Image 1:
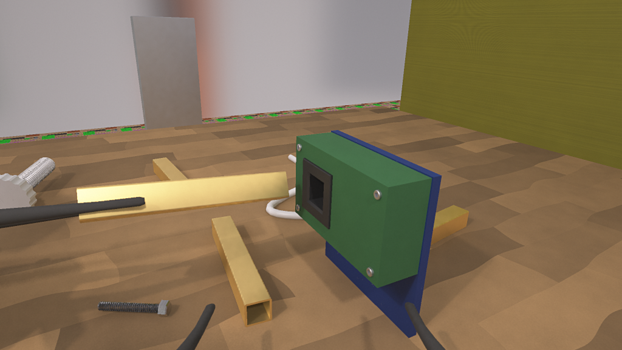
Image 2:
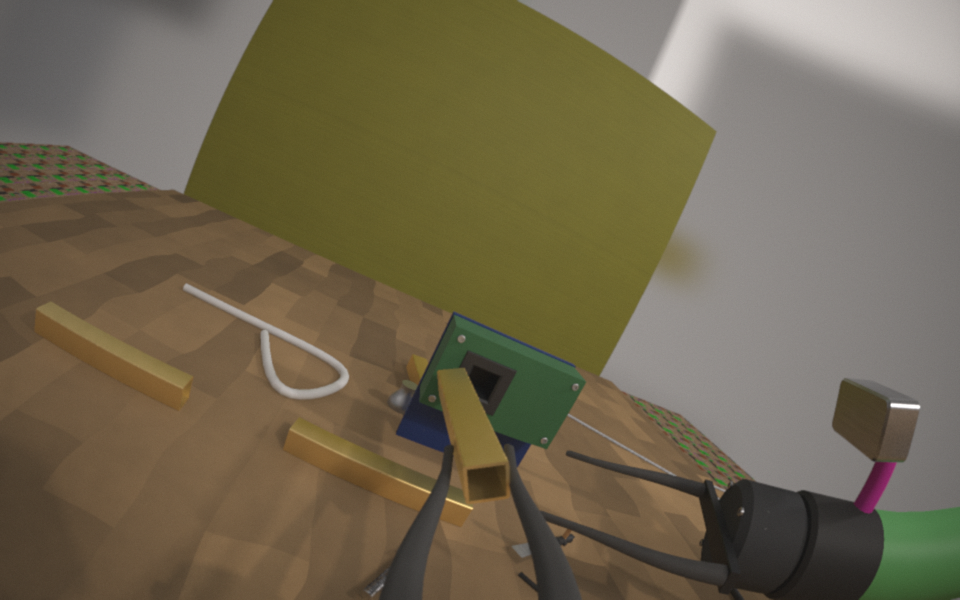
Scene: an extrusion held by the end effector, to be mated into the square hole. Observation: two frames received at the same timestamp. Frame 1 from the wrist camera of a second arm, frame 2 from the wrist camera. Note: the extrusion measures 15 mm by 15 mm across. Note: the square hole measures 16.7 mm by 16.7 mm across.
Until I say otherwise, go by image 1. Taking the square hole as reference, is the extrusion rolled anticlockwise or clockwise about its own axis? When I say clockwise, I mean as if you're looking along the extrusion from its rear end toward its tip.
anticlockwise
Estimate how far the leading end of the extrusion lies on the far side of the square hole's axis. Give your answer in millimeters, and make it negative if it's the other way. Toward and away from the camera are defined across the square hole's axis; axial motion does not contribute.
16.8
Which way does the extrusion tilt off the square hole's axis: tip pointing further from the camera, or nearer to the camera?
further
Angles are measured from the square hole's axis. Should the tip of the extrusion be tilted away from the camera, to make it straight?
No
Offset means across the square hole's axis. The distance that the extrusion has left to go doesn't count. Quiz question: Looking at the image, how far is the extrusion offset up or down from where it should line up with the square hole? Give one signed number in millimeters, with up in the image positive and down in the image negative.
+7.3 mm
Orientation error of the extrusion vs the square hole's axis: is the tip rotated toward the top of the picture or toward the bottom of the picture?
down
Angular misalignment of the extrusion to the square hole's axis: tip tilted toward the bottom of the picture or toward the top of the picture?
down
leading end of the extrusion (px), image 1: (282, 185)
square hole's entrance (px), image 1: (314, 192)
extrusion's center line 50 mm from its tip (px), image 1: (195, 194)
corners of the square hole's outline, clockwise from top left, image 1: (308, 173), (322, 184), (321, 212), (307, 200)
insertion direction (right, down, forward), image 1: [0.88, -0.15, 0.45]
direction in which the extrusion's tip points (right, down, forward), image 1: [0.86, -0.08, 0.50]
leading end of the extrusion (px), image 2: (452, 382)
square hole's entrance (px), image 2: (480, 384)
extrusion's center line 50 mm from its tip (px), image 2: (464, 419)
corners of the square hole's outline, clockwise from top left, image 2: (474, 366), (500, 377), (487, 402), (461, 391)
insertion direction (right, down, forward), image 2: [-0.10, -0.22, 0.97]
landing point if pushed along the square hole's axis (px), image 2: (451, 373)
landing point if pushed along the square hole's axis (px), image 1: (300, 182)
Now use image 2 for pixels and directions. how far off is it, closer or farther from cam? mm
closer, 10.1 mm
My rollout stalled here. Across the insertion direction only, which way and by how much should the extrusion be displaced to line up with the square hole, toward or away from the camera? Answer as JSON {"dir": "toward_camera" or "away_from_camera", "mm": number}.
{"dir": "away_from_camera", "mm": 10.1}
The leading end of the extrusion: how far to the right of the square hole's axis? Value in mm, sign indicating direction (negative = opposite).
-15.3
